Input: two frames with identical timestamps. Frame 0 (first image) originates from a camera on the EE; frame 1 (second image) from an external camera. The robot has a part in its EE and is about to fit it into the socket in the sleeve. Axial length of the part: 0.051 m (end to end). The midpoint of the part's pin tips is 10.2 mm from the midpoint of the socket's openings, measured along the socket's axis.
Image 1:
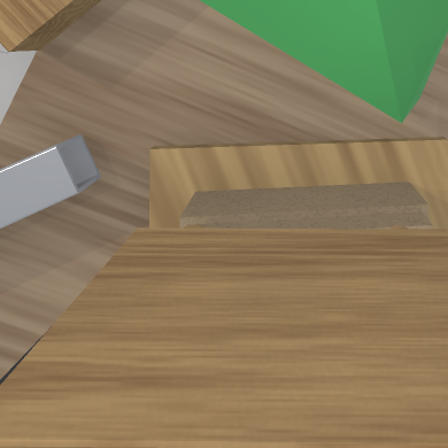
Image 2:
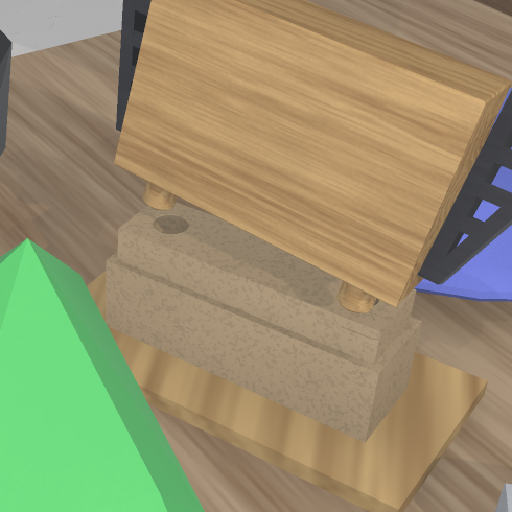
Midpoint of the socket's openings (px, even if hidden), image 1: (310, 266)
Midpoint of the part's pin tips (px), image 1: (296, 238)
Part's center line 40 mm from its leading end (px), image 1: (262, 406)
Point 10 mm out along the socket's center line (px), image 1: (313, 289)
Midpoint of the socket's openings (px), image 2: (260, 257)
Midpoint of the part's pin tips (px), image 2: (251, 251)
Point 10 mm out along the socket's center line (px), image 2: (264, 220)
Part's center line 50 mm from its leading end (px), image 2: (325, 28)
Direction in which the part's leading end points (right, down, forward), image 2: [-0.15, 0.80, 0.58]
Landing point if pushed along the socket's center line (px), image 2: (247, 290)
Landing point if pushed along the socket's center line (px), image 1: (295, 219)
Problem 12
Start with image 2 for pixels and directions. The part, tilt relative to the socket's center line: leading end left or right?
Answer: Left
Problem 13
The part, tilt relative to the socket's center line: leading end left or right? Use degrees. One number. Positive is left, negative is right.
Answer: 10
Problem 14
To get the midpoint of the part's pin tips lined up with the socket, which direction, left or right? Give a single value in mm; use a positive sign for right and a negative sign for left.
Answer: 1.9
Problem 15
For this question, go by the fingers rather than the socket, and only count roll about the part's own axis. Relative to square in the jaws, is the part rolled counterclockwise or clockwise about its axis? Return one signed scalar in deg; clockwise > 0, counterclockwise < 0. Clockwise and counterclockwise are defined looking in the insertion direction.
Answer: 1
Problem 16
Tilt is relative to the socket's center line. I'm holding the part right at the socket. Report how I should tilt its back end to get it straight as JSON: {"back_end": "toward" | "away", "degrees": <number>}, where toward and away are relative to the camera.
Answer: {"back_end": "toward", "degrees": 3}
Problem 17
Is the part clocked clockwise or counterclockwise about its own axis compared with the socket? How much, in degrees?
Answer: 0°
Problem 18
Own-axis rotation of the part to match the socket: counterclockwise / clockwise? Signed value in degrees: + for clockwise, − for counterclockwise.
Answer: 0
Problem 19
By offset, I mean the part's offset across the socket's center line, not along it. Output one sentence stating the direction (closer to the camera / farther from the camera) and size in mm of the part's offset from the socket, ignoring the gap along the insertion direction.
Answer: The part is 12.8 mm closer to the camera.
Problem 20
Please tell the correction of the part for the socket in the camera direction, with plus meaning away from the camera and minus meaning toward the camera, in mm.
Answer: +12.8 mm
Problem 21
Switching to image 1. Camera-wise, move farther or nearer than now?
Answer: Farther
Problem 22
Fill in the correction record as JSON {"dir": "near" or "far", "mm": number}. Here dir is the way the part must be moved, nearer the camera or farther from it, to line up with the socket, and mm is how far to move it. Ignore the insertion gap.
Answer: {"dir": "far", "mm": 12.6}
